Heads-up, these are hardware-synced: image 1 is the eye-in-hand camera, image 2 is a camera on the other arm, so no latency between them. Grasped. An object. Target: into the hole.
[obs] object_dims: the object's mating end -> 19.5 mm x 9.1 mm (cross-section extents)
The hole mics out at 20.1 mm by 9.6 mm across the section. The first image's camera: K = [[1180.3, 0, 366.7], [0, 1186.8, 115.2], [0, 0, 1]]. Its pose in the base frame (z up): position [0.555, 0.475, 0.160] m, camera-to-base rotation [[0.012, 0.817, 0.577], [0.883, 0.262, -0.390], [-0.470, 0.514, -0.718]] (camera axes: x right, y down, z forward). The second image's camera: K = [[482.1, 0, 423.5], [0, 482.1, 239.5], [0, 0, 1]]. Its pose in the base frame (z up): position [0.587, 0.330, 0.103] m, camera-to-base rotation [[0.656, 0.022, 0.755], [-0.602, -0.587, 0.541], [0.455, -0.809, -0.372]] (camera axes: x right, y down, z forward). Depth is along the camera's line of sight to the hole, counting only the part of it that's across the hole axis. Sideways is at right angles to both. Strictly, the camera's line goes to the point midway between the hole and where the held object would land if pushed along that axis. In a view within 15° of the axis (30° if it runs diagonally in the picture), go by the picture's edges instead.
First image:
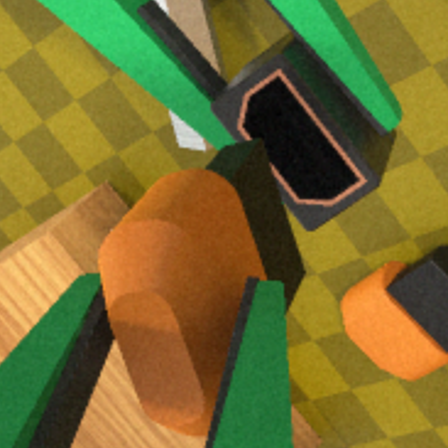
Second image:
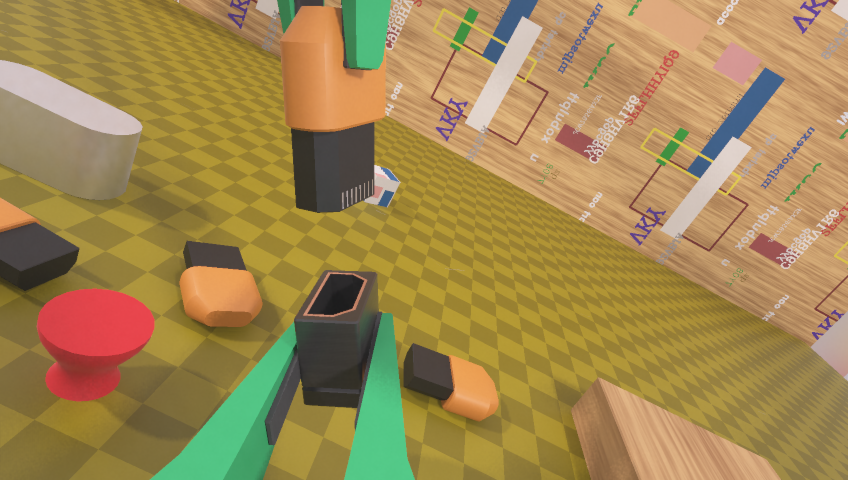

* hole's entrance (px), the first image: (295, 145)
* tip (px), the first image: (252, 212)
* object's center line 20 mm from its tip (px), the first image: (209, 279)
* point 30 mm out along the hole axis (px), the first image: (251, 221)
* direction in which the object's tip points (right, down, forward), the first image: [0.16, -0.31, 0.94]
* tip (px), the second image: (340, 199)
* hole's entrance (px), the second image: (339, 293)
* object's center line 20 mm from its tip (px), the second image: (338, 107)
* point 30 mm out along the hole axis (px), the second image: (330, 171)
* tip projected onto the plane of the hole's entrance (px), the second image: (347, 292)
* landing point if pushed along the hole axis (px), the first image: (286, 154)
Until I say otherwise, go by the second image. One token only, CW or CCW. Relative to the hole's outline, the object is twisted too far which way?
CW
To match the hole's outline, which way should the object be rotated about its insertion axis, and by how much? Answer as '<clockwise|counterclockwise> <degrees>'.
counterclockwise 21
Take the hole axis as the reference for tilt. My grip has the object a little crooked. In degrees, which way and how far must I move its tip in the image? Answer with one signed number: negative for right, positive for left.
-2°
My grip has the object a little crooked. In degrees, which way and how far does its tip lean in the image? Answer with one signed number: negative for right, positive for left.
2°
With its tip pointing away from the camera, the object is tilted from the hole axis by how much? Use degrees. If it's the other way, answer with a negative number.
1
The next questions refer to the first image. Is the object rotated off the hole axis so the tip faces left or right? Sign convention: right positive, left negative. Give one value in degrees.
1
